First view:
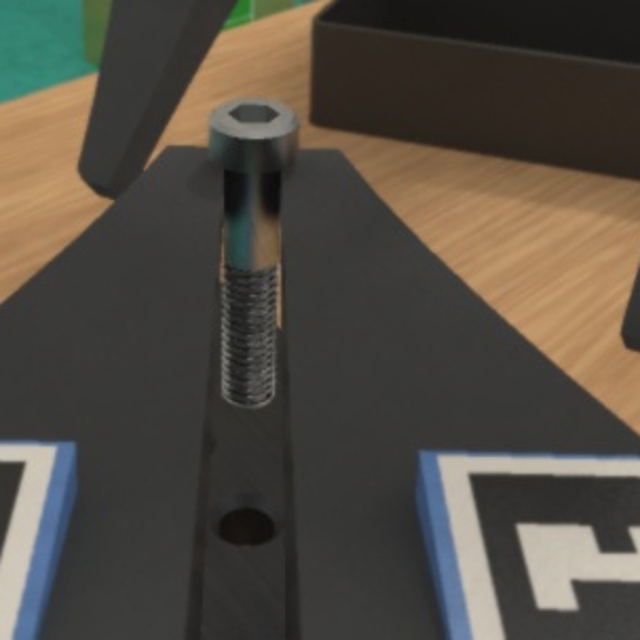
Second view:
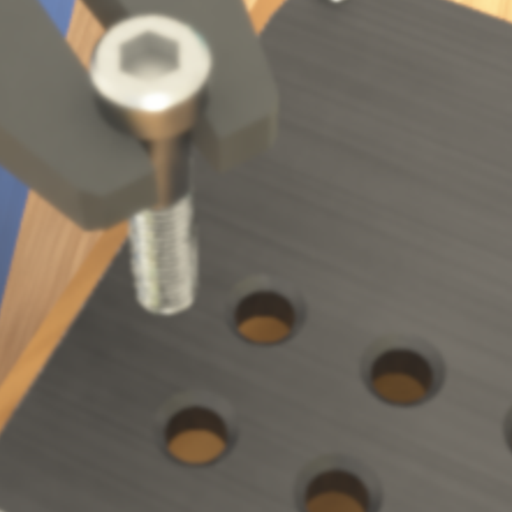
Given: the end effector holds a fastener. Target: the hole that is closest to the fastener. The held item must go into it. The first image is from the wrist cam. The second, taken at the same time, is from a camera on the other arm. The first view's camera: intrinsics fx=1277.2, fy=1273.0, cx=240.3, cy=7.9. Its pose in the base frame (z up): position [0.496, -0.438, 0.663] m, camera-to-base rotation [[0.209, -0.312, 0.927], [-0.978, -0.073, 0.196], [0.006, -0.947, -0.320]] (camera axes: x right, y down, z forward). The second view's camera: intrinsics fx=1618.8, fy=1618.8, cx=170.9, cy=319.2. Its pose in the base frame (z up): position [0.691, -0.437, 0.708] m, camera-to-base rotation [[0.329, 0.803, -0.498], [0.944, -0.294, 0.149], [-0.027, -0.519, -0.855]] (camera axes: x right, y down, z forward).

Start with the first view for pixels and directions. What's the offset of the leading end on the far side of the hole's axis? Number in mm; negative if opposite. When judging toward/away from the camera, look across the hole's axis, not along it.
-4.8

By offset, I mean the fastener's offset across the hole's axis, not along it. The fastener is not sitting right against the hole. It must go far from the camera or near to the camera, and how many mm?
Far from the camera, by 4.8 mm.

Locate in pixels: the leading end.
(248, 393)

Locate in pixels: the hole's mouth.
(246, 518)

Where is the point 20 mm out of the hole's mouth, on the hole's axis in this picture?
(248, 374)

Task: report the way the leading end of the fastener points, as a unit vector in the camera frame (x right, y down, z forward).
[-0.02, 0.95, 0.33]

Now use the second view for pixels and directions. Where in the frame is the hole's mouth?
(196, 428)

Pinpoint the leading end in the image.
(166, 288)

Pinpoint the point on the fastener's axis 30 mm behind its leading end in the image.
(151, 85)

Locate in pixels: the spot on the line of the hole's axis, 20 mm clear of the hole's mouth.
(193, 330)

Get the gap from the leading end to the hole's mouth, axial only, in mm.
20.9 mm

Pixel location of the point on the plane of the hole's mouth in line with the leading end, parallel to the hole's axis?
(172, 394)

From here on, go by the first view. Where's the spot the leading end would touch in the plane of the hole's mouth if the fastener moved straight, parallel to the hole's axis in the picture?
(246, 547)

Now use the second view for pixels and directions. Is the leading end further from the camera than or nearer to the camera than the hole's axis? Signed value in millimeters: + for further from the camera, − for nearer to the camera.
4.2

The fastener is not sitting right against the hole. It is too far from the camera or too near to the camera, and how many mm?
Too far from the camera, by 4.2 mm.

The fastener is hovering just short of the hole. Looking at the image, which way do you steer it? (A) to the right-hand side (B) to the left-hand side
A

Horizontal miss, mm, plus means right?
-2.3 mm
